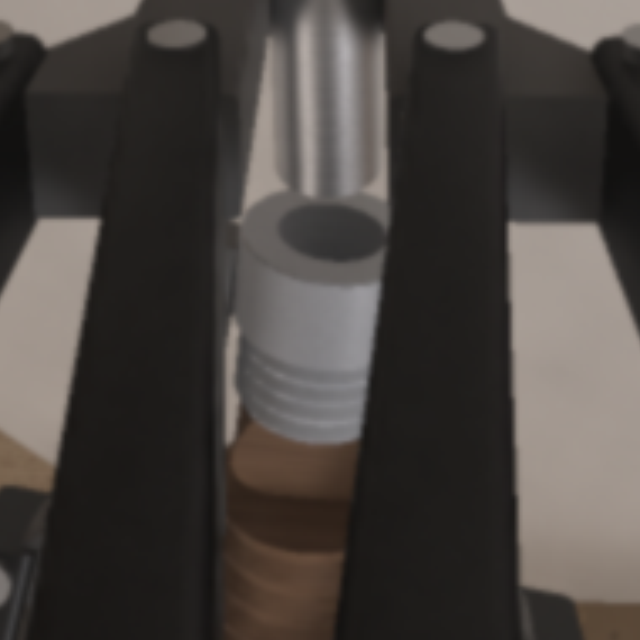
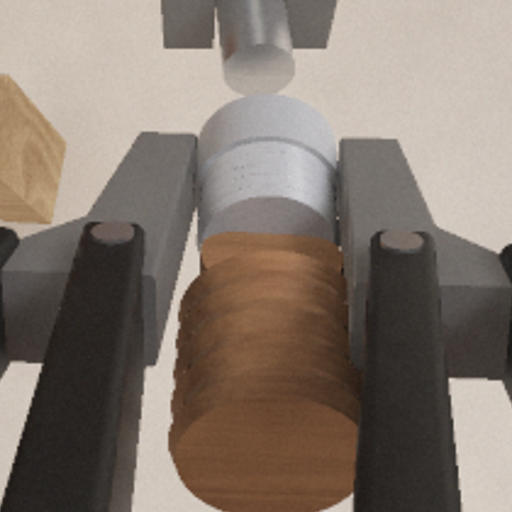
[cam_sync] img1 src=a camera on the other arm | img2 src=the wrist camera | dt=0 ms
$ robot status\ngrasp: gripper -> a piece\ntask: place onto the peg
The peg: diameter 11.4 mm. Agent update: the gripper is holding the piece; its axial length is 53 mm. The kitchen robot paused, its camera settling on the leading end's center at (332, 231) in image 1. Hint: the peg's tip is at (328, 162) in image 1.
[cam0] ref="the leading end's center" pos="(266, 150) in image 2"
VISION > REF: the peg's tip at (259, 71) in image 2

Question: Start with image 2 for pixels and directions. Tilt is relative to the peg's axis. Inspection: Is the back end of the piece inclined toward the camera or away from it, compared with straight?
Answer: The back end is inclined 11.6° toward the camera.
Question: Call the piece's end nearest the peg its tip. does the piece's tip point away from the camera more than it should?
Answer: yes
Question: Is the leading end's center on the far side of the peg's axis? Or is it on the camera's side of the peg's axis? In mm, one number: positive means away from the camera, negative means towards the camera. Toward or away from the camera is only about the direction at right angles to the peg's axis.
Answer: +4.0
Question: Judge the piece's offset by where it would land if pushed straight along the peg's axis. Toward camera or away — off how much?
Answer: 4.0 mm away from the camera.
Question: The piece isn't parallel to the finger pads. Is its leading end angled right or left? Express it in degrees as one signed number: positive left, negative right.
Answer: +3.0
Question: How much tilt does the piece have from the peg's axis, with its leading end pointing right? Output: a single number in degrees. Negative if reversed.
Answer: +3.8
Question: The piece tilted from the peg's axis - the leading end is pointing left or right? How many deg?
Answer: Right, 3.8°
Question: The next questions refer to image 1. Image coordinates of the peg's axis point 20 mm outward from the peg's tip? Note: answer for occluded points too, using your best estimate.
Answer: (330, 306)
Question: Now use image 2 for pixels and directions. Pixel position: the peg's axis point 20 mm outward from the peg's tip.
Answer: (272, 169)
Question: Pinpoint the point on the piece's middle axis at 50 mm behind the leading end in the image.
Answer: (272, 439)
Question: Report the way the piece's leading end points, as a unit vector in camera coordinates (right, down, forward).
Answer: [0.00, -0.54, 0.84]
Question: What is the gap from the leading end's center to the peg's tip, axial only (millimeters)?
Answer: 12.8 mm
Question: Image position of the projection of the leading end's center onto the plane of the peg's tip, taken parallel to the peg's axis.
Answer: (258, 89)
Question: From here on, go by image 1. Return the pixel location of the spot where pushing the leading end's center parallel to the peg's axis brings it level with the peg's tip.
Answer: (331, 138)
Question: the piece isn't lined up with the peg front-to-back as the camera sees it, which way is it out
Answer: back, away from the camera
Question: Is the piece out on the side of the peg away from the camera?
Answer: Yes
